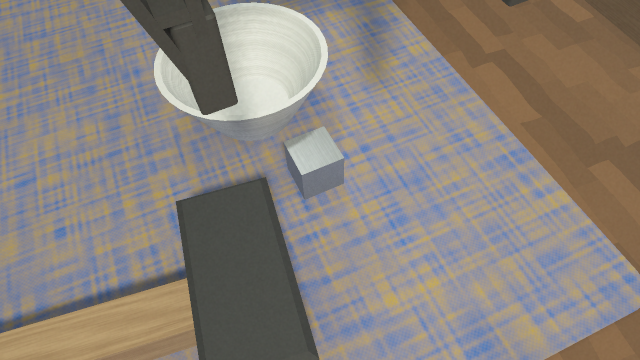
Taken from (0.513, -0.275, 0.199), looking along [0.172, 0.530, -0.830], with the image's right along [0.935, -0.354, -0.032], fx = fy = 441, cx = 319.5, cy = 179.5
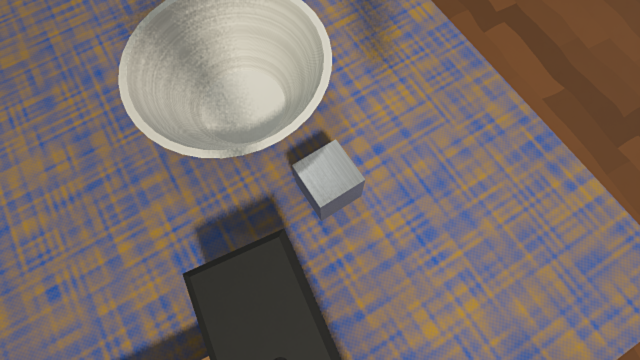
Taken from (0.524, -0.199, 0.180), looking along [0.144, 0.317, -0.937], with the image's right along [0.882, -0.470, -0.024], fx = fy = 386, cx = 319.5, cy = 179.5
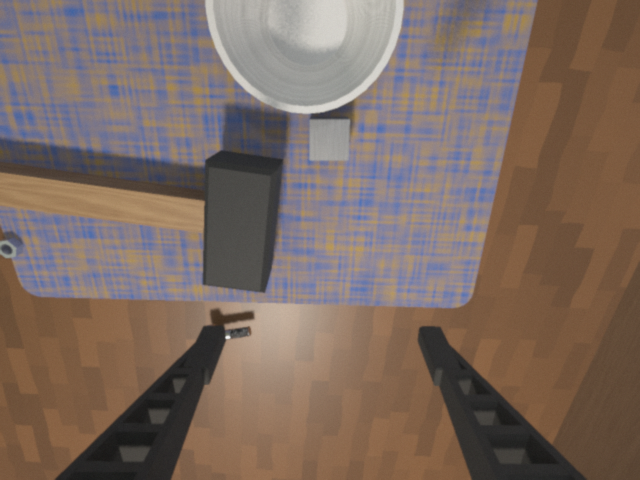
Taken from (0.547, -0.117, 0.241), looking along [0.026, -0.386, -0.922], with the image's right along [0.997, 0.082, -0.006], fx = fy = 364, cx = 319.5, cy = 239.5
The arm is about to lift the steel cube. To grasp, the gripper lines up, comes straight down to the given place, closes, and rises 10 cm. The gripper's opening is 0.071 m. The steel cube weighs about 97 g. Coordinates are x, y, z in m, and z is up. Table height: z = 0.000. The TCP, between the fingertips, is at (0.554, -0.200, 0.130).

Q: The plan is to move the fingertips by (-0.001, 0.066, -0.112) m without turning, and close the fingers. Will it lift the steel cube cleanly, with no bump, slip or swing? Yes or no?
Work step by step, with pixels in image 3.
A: Open fingertips: (268, 121) and (390, 121)
Their height above the table: 0.019 m
Way in: clear.
The fingers overlap it by 0.005 m from their tips.
Width at the pads: 0.022 m
Once gripped, the pads press on it head-on.
Weight: about 97 g
Center of mass: (329, 137), 0.011 m horizontally from the middle of where it's gripped
The pads can hold that.
Answer: Yes

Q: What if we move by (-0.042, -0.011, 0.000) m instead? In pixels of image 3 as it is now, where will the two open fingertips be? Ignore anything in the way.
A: (114, 347) and (302, 348)

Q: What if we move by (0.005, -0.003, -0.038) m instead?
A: (255, 288) and (406, 288)

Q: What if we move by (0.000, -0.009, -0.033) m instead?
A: (243, 305) and (396, 305)

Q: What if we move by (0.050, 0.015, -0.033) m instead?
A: (358, 267) and (519, 268)
